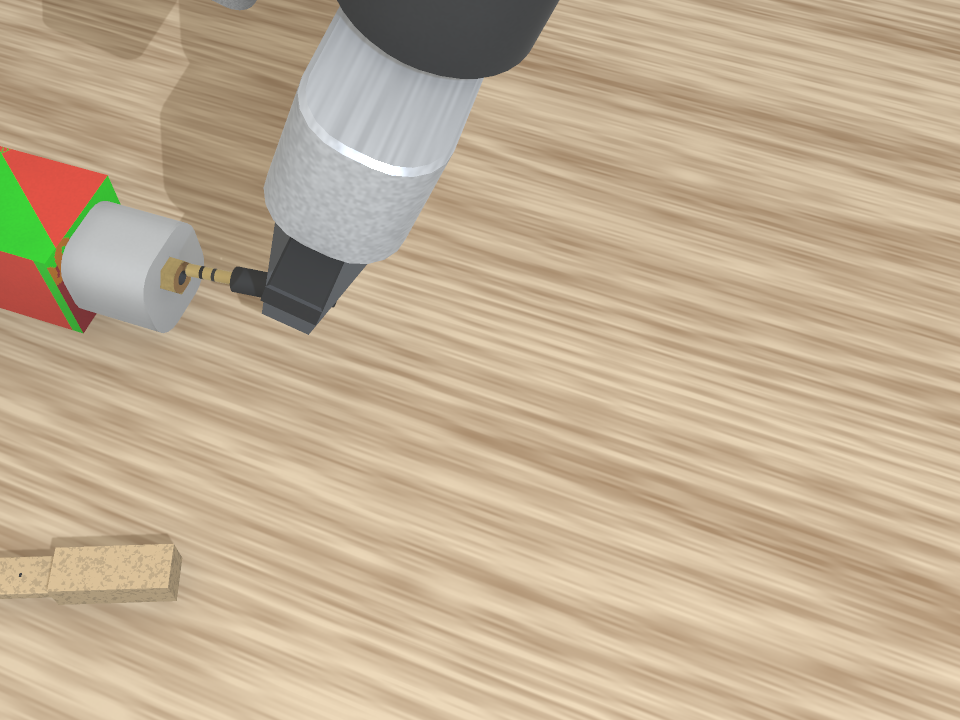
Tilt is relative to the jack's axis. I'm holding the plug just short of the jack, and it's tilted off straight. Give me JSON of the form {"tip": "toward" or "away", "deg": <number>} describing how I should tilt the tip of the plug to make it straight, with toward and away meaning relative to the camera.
{"tip": "away", "deg": 3}
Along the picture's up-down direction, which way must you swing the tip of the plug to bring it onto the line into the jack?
Upward
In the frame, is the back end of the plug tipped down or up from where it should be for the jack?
up
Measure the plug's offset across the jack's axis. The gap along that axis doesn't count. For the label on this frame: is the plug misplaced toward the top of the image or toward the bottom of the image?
Top
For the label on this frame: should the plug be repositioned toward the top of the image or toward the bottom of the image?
Bottom
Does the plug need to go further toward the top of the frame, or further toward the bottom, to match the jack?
Further toward the bottom
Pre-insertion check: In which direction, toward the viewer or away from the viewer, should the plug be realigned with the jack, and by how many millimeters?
Away from the viewer, 3.8 mm
